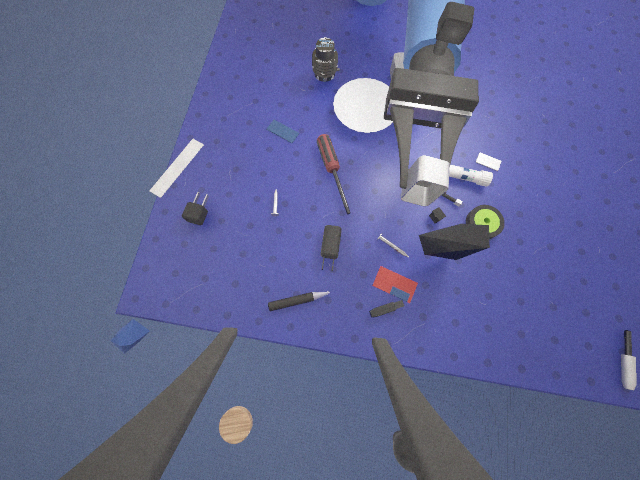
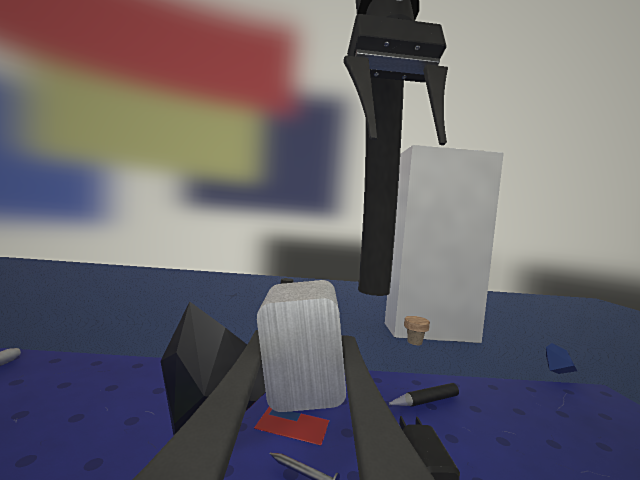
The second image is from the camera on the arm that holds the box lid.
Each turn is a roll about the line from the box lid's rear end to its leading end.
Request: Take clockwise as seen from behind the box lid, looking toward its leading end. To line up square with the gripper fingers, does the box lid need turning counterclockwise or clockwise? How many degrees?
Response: 10° clockwise

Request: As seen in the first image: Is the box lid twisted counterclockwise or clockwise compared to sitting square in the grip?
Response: clockwise

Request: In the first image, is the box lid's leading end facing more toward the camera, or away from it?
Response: toward
